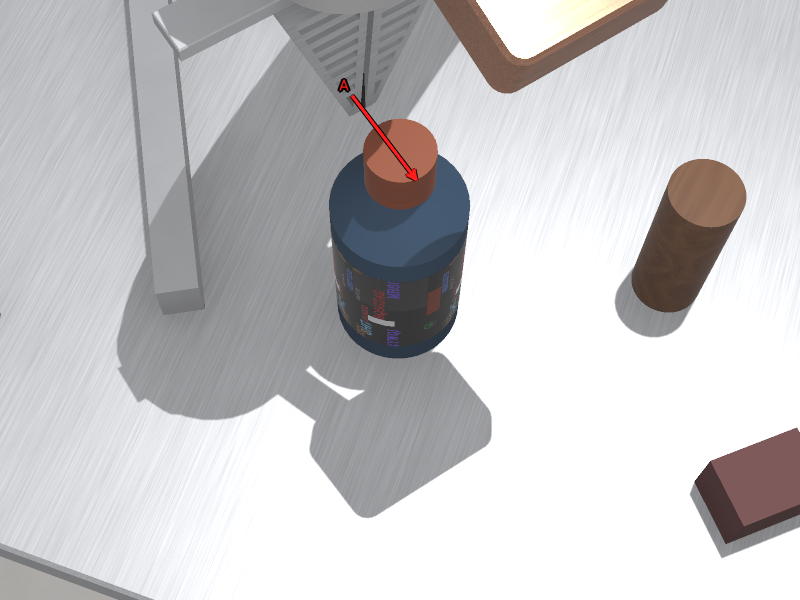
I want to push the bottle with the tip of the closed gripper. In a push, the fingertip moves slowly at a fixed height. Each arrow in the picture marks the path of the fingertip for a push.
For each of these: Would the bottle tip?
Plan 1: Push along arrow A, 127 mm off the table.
Yes.
